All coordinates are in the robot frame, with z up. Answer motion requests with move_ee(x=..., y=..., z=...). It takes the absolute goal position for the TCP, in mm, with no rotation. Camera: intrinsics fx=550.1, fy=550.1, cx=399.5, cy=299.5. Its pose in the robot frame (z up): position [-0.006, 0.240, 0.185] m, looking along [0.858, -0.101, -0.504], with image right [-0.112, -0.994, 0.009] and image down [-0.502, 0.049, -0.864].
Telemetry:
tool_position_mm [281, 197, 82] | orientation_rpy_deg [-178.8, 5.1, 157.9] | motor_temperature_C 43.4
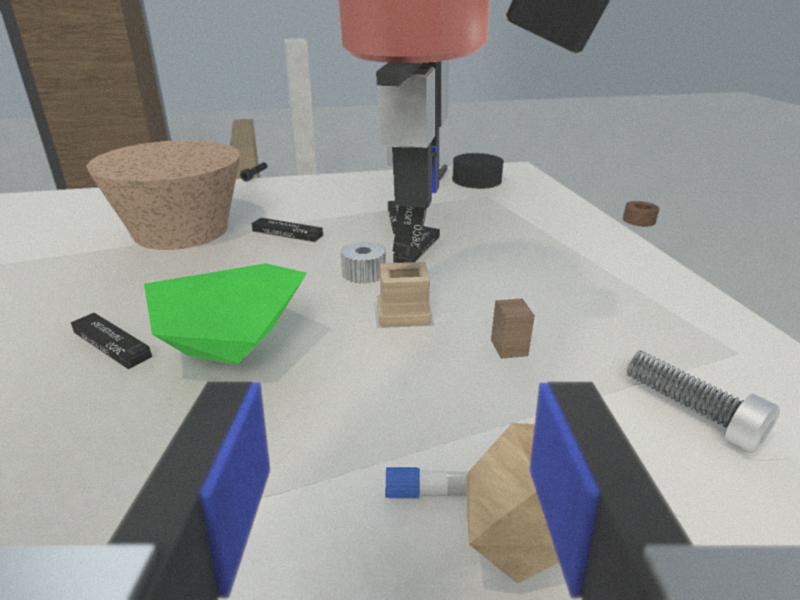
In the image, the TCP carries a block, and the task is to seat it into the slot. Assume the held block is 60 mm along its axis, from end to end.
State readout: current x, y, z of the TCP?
[281, 197, 82]
